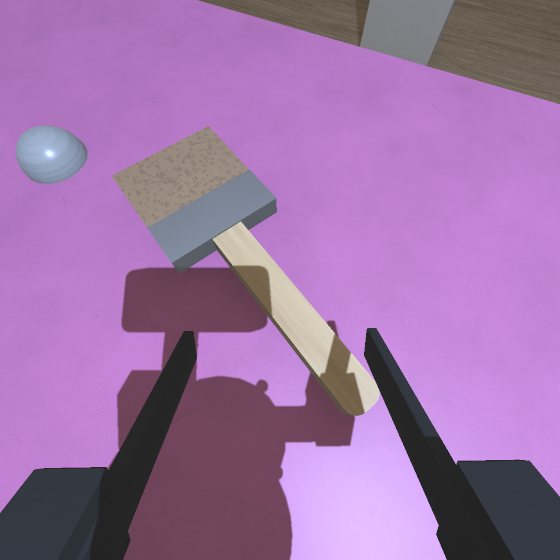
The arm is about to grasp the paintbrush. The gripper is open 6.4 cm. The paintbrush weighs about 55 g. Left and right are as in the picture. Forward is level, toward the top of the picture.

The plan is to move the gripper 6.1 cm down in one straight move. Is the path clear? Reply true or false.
false

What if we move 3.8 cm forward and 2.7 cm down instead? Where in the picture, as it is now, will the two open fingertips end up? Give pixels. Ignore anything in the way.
[218, 280] and [342, 277]

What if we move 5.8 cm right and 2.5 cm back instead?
[355, 416] and [539, 413]

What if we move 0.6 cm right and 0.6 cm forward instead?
[212, 327] and [377, 324]

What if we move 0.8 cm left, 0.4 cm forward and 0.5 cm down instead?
[180, 336] and [341, 334]

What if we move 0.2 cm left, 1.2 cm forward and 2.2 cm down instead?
[205, 327] and [344, 325]
